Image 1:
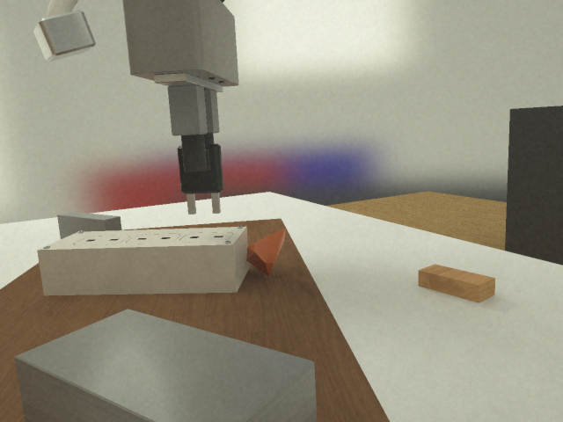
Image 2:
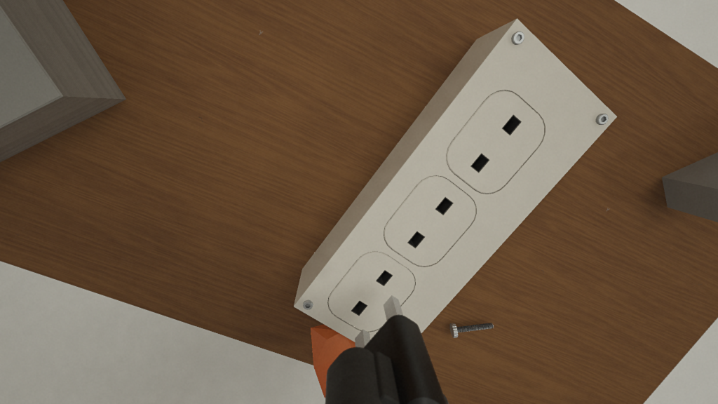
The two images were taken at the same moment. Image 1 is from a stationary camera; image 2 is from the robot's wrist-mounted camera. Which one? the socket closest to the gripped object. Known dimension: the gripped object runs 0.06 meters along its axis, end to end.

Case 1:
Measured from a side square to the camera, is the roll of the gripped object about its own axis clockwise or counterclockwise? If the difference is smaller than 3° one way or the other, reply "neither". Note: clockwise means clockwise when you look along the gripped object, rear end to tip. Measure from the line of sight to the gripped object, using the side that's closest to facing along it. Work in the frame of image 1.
Clockwise
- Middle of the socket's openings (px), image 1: [206, 237]
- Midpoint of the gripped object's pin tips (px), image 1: [204, 213]
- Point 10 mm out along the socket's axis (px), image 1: [205, 226]
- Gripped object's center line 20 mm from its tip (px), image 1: [202, 191]
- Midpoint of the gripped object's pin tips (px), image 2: [376, 318]
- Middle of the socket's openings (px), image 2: [371, 293]
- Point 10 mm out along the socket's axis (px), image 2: [373, 304]
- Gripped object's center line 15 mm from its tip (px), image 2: [380, 341]
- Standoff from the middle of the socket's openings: 21.1 mm
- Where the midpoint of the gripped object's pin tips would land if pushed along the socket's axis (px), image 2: [371, 293]
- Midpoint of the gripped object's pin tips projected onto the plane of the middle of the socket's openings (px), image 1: [206, 236]
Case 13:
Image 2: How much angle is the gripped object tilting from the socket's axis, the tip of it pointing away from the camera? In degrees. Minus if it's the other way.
-0.1
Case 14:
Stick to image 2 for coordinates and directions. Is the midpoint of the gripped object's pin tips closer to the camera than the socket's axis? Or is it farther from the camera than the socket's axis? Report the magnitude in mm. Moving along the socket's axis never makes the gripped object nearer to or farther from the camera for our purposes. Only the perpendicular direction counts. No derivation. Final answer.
0.1 mm farther
